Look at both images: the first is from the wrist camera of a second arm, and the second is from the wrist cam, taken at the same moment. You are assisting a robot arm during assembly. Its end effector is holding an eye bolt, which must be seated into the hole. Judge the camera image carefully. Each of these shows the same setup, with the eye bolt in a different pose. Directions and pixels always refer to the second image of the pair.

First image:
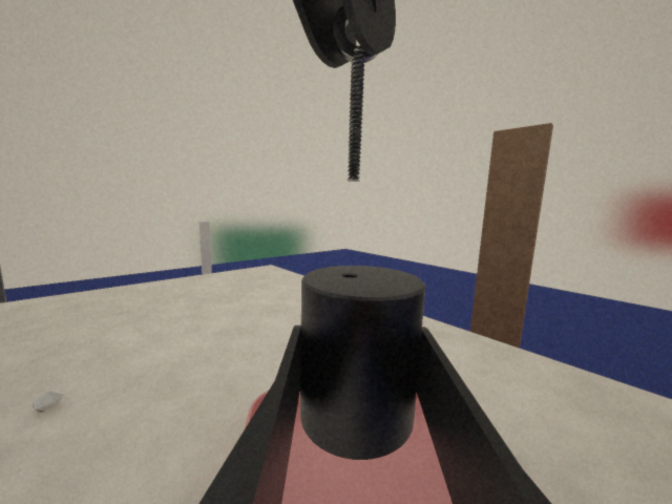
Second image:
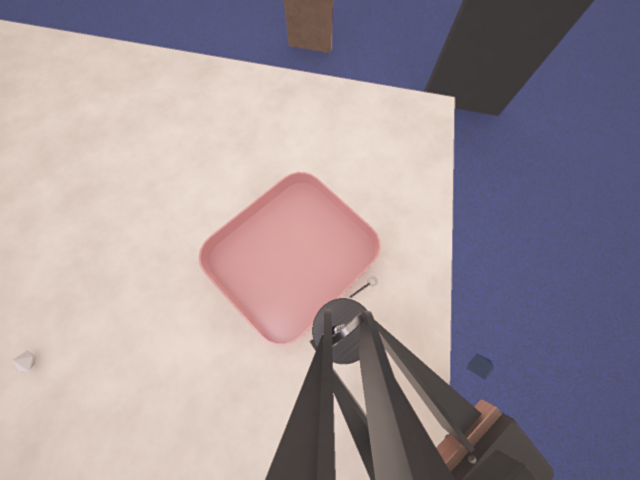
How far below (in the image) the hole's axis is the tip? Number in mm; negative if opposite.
0
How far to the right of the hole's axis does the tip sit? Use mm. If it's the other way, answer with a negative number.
0
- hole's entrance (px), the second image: [335, 330]
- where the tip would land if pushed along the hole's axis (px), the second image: [335, 330]
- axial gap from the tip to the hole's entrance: 29 mm

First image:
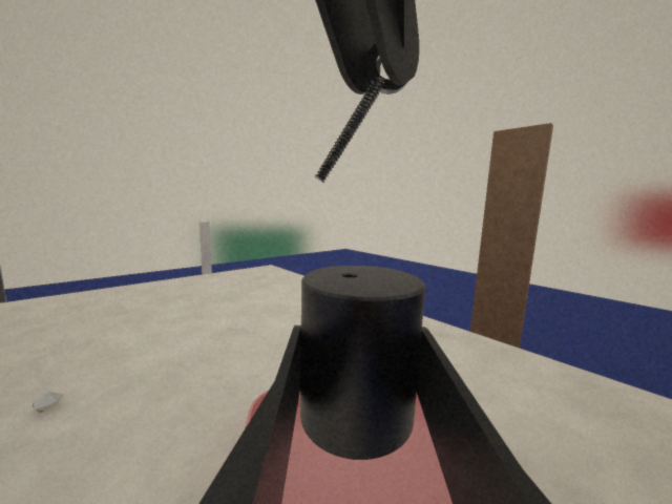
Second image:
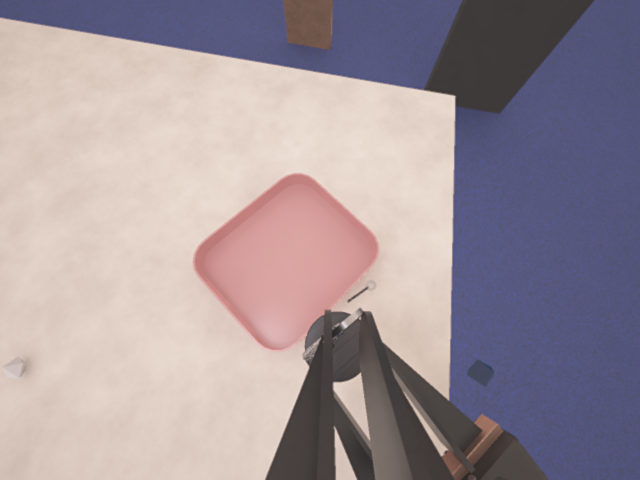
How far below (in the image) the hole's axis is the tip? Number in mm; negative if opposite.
2
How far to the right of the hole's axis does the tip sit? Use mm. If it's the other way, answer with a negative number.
-11
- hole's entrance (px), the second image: [329, 346]
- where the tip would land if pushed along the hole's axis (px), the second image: [308, 350]
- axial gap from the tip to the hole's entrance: 29 mm

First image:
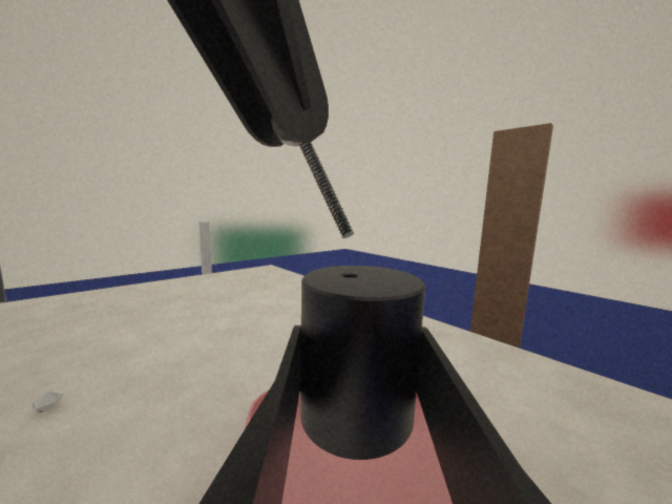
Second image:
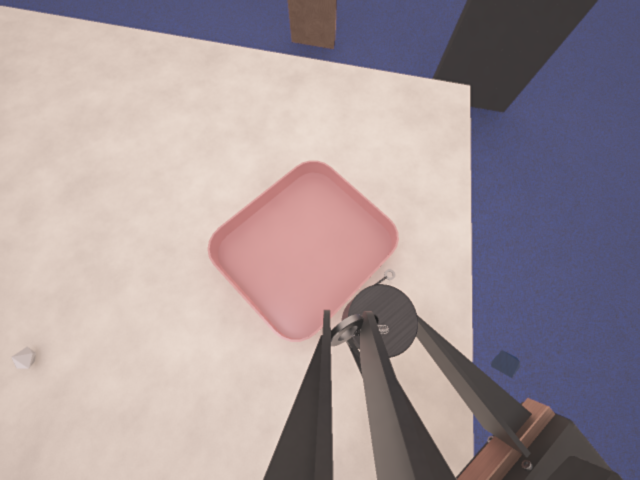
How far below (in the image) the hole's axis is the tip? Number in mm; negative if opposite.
5
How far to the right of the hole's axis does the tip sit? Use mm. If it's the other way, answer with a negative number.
2
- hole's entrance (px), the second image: [374, 320]
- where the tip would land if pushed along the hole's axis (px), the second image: [379, 329]
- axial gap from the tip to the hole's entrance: 13 mm

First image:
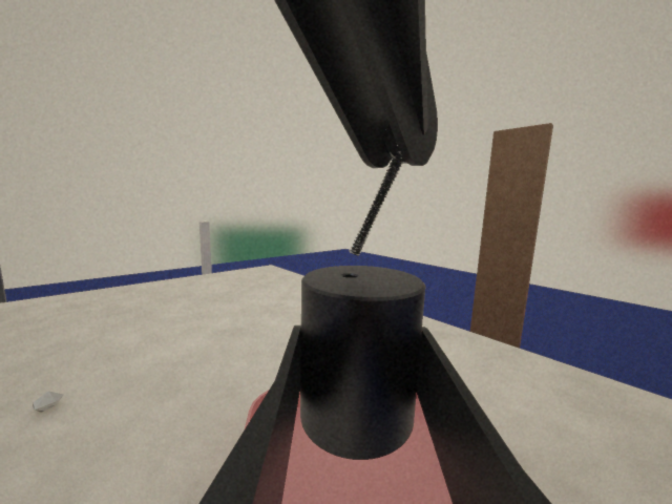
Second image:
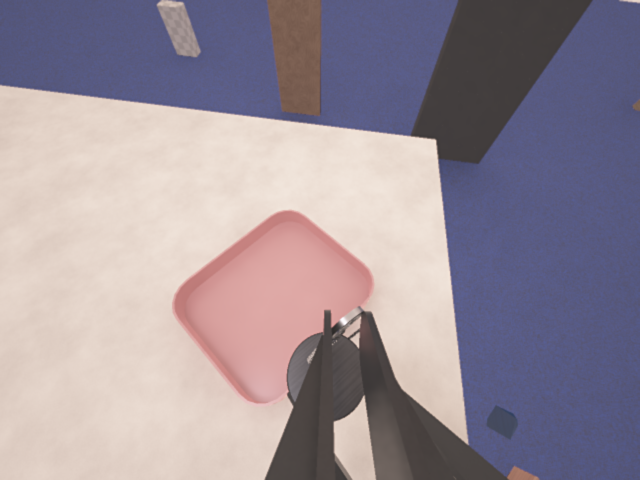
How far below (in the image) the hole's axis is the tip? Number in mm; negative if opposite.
-5
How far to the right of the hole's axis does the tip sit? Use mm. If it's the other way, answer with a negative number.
-3
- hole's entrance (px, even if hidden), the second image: [316, 374]
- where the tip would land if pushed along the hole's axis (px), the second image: [311, 361]
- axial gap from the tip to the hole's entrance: 6 mm
